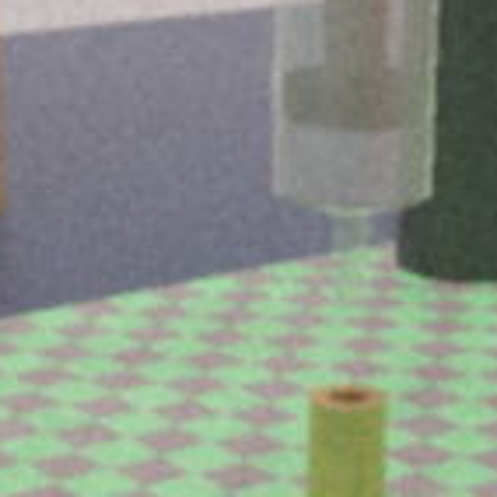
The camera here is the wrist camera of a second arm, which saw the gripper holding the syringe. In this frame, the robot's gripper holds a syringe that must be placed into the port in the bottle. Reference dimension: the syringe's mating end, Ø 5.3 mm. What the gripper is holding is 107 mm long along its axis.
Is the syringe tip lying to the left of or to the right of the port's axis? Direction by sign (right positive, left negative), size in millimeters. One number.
-0.1

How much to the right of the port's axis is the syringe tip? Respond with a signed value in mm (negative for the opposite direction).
-0.1

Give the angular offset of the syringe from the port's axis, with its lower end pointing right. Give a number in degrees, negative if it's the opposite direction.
0

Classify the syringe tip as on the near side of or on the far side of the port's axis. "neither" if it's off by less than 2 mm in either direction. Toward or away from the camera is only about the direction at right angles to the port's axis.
neither
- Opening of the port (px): (348, 396)
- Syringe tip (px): (349, 303)
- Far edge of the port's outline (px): (348, 389)
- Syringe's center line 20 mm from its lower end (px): (352, 171)
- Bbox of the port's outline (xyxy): [327, 389, 368, 403]
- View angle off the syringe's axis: 73°
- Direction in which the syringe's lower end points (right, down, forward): [0.00, 0.95, 0.31]
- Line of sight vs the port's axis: 70°
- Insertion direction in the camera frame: [0.00, 0.95, 0.31]
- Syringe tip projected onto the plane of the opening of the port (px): (347, 397)
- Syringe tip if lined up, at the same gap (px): (350, 303)
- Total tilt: 0°
